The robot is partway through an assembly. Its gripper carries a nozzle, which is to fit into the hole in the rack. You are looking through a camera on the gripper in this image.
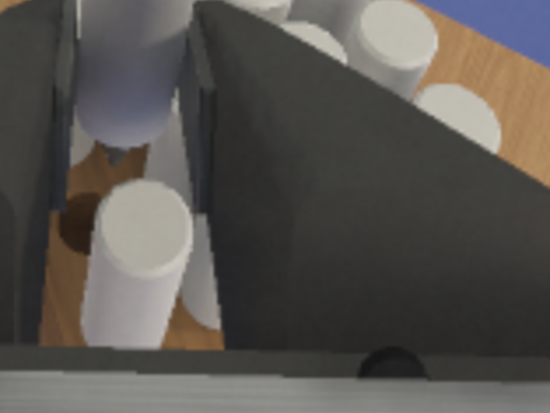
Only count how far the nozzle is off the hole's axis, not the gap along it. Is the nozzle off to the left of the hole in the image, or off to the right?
It's off to the right.

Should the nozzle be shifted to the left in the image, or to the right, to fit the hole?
It should be shifted to the left.

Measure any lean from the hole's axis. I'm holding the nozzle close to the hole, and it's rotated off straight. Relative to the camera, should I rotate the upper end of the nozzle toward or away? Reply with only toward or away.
toward

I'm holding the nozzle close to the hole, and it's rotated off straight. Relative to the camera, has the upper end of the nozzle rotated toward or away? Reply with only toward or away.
away

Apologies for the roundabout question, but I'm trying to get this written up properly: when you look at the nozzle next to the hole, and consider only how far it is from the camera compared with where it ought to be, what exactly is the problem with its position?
It's too close to the camera

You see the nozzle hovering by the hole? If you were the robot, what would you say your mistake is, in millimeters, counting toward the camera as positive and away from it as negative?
+6 mm
